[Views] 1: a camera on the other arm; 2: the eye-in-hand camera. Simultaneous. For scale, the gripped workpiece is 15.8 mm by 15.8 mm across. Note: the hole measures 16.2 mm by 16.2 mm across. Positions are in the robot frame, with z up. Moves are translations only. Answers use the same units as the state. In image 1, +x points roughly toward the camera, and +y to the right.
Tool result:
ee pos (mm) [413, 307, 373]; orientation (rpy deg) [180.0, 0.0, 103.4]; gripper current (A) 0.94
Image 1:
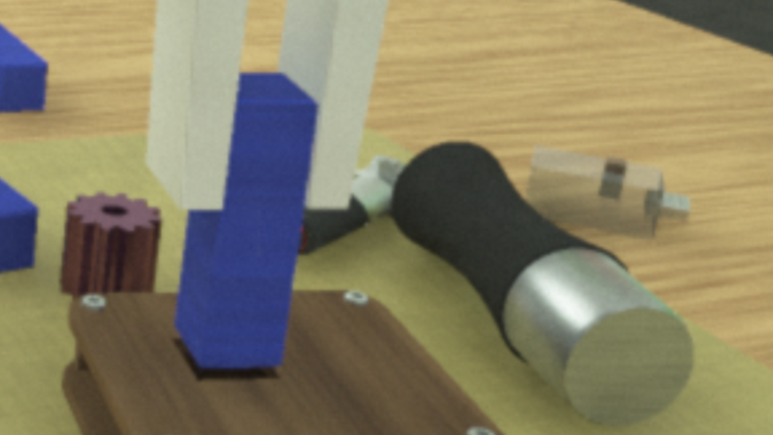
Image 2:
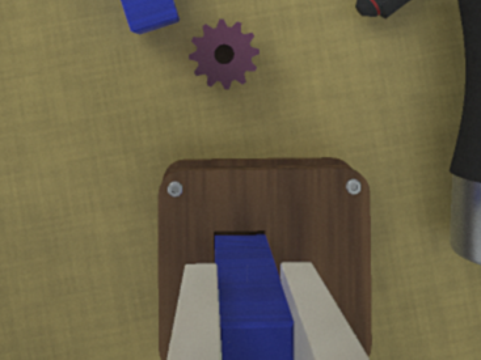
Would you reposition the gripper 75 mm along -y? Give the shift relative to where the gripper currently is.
[0, -75, 0]
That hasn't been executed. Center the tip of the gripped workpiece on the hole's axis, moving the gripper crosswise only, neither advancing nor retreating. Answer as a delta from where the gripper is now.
[0, 0, 0]
